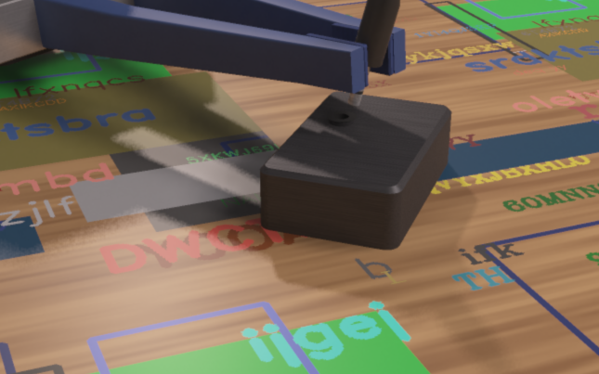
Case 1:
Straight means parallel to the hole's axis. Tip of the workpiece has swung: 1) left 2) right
1

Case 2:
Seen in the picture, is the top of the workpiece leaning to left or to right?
right

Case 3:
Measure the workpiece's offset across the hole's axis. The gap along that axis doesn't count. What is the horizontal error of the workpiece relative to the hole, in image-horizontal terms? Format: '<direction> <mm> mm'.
right 3 mm

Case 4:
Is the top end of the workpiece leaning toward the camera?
Yes

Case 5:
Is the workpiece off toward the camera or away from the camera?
away from the camera
